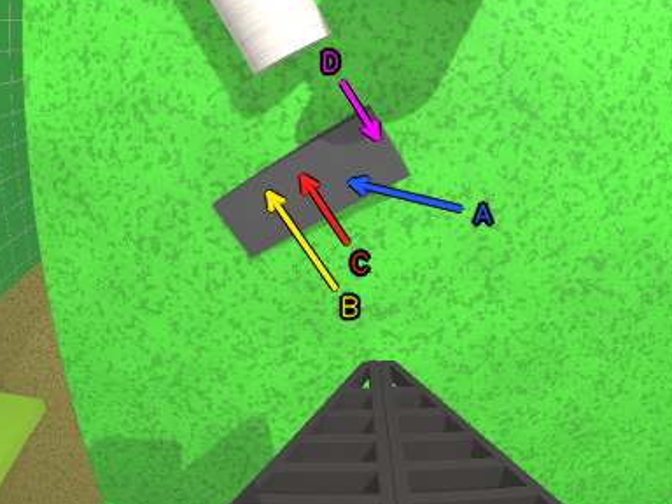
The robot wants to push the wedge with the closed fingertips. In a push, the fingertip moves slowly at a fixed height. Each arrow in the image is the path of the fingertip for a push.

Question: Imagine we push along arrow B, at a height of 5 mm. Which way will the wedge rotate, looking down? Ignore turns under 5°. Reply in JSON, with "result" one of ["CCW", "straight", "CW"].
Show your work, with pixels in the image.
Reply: The push goes from [335, 287] to [269, 193].
In the image, it goes mostly up.
The center of mass is at [326, 173].
The push's line passes left of the center of mass.
Pushing up, left of the center of mass, turns it clockwise.
Answer: {"result": "CW"}
